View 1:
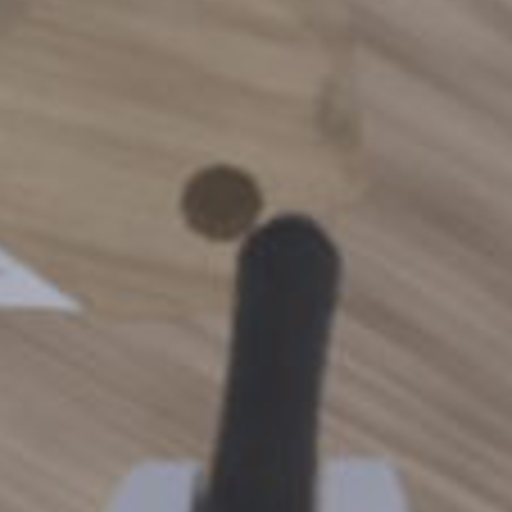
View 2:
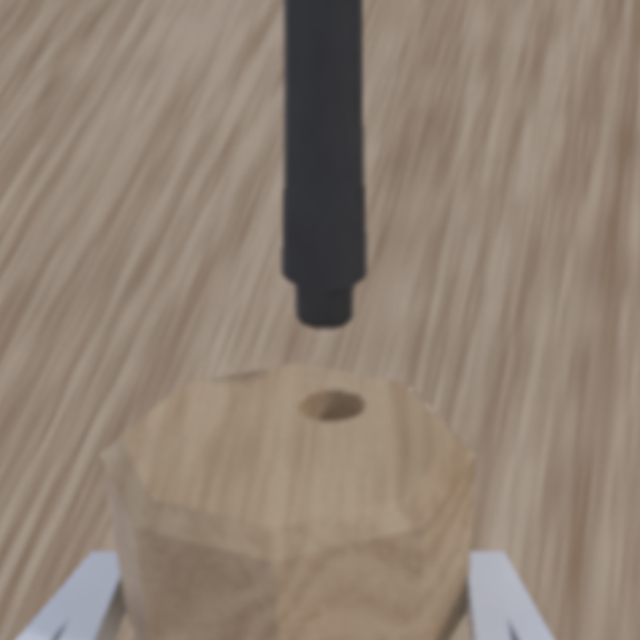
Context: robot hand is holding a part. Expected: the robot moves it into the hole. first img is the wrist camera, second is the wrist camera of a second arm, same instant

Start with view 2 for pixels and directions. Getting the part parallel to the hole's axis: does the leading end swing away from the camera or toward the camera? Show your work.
If it were straight, the part would be seen about 66° from end-on
It's seen about 61° from end-on
Its tail end leans 66 - 61 = 5° toward the camera, so its leading end points away from the camera
So: Toward
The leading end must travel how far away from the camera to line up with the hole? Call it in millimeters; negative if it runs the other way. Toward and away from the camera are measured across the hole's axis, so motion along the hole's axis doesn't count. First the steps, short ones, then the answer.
View 2: leading end at [324, 315], hole at [331, 404]
View 1: leading end at [291, 245], hole at [222, 204]
Let g be the gap along the axis, d the offset away from view 2's camera, and s the offset to the right in view 2
s ≈ -0.4 mm
In view 2 it looks 8.5 mm out along the axis: 0.89 g + 0.46 d = 8.5
In view 1 it looks 5.3 mm across the axis (right is positive): 0.97 d - 0.26 s = 5.3
Solving: g = 6.8 mm, d = 5.4 mm
So: -5.4
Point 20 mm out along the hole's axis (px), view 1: [226, 302]
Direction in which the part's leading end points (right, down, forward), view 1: [0.01, -0.47, 0.88]
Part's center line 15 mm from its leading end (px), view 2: [324, 164]
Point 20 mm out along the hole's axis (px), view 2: [325, 198]
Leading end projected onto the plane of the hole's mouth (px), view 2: [326, 379]
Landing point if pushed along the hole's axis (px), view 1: [287, 213]
